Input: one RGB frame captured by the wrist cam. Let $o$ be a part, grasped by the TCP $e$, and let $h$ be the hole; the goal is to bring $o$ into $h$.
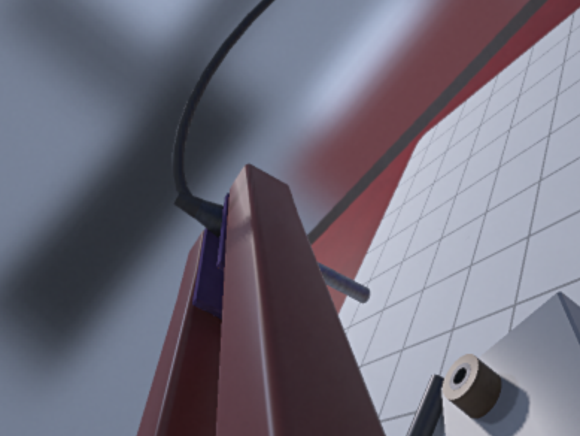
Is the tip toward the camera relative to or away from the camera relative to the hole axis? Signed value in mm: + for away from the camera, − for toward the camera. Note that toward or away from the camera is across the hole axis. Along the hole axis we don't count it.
-2.2
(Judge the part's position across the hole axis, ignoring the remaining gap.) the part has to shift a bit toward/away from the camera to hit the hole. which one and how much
away, 2.2 mm
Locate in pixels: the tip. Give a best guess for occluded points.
[368, 297]
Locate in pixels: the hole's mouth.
[460, 376]
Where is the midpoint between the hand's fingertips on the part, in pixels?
[238, 221]
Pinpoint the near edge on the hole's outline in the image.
[464, 379]
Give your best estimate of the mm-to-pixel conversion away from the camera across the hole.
2.2
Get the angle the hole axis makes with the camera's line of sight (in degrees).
62°
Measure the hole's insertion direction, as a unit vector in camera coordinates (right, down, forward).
[0.78, 0.62, -0.05]
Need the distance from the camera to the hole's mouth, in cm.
16.6 cm
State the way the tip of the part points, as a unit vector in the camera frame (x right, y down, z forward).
[0.89, 0.46, -0.02]
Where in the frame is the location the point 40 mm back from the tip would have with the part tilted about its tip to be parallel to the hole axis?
[241, 194]
